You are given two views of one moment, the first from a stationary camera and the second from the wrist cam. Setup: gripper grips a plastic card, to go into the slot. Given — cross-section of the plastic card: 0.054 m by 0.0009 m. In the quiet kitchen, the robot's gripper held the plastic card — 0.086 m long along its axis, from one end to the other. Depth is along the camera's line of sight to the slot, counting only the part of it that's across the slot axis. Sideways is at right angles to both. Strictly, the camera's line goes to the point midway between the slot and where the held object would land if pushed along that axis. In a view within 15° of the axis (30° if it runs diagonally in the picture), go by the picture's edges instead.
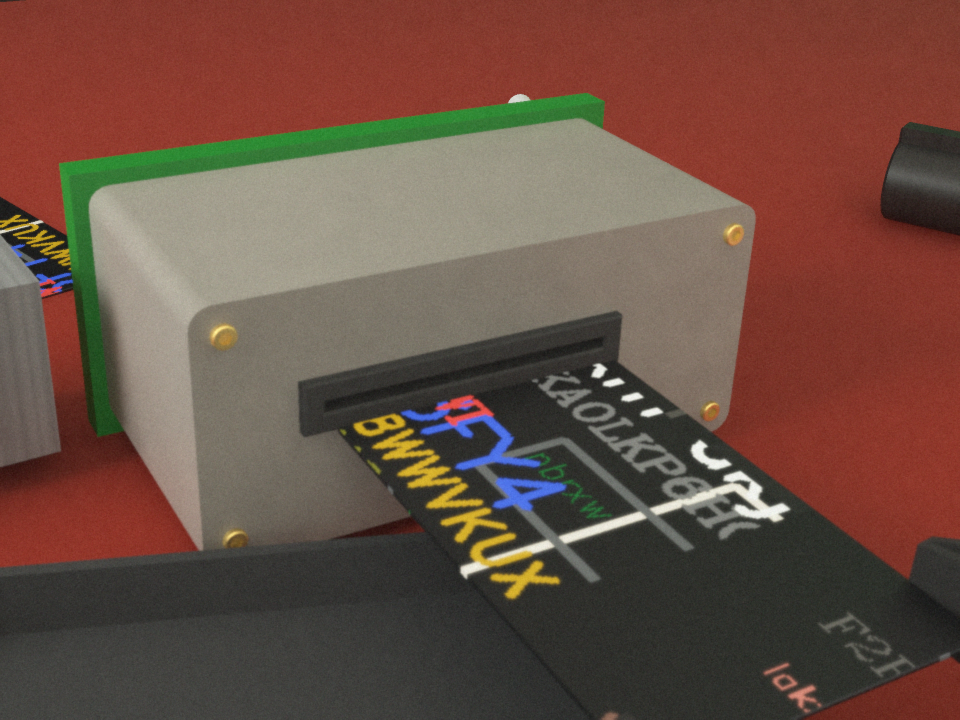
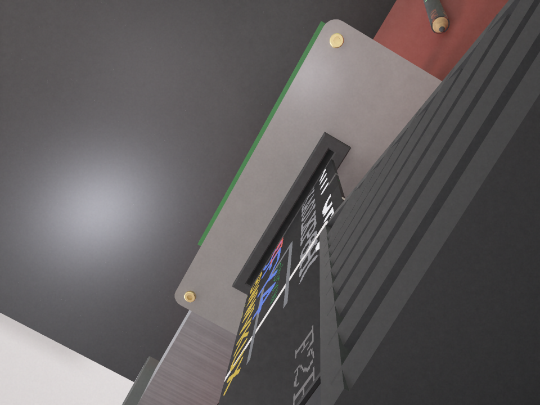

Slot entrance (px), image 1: (472, 373)
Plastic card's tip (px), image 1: (483, 393)
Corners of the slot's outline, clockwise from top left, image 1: (327, 402), (603, 338), (602, 348), (327, 413)
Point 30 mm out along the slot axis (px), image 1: (565, 456)
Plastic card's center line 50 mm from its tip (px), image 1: (655, 549)
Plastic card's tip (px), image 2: (288, 231)
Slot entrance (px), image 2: (287, 221)
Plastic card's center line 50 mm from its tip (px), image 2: (278, 314)
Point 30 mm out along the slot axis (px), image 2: (283, 258)
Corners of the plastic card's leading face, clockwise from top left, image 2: (328, 162), (331, 164), (251, 292), (249, 291)
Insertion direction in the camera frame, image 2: [0.08, -0.28, 0.96]
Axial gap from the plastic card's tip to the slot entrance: 5.6 mm
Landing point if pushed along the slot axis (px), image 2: (288, 225)
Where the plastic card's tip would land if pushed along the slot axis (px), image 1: (467, 379)

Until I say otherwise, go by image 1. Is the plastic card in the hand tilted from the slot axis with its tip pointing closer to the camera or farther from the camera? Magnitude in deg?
0°

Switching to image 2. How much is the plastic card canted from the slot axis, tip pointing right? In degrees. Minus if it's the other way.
0
